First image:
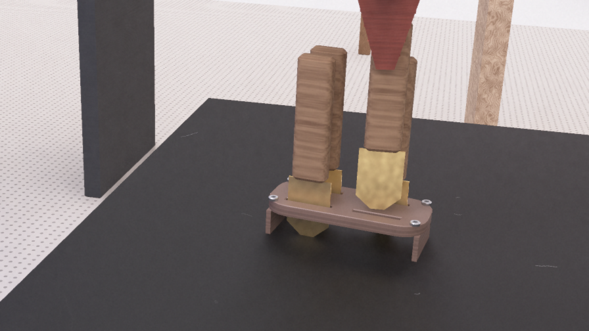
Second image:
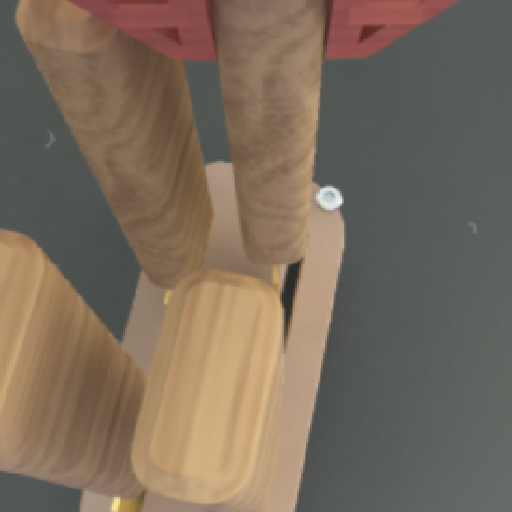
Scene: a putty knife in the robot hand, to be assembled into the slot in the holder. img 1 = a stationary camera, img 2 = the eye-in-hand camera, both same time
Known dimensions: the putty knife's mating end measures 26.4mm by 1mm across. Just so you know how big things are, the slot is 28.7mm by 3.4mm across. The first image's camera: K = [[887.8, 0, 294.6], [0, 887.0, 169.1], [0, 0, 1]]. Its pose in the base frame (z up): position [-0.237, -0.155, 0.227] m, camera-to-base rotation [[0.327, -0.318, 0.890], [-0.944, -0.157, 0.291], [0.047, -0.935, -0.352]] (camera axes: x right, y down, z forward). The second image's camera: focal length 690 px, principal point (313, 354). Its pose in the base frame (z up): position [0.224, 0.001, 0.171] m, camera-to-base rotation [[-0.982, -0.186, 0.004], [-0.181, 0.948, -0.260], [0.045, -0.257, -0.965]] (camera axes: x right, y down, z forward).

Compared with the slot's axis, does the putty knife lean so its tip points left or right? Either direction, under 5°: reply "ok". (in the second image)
ok

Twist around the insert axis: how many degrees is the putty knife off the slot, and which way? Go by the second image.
13°, counterclockwise

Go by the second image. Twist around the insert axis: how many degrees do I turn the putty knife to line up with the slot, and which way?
13°, clockwise

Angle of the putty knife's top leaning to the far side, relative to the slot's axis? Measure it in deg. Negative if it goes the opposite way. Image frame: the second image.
0

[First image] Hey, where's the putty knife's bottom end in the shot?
(377, 209)

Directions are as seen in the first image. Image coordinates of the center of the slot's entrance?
(376, 214)

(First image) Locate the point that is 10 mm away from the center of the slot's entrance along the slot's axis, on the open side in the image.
(377, 198)

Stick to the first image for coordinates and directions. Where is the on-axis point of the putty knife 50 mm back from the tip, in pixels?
(384, 128)

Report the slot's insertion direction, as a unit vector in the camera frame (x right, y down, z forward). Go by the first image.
[-0.05, 0.93, 0.35]

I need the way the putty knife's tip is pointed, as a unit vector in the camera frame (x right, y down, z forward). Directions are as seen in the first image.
[-0.05, 0.93, 0.35]

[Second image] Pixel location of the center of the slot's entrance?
(288, 289)

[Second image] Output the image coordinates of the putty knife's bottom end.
(275, 286)

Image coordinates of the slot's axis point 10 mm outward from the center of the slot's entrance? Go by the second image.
(288, 273)

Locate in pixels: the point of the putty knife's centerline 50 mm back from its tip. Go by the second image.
(272, 173)

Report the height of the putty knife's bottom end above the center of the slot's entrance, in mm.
2 mm

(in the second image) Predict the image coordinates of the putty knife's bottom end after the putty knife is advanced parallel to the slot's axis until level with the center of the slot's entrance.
(275, 289)

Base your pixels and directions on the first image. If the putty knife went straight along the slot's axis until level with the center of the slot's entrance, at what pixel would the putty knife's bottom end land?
(376, 212)

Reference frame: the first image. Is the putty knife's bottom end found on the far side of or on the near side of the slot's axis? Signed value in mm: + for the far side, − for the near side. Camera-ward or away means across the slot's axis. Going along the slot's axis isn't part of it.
3

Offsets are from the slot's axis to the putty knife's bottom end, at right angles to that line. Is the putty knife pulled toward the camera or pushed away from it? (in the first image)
pushed
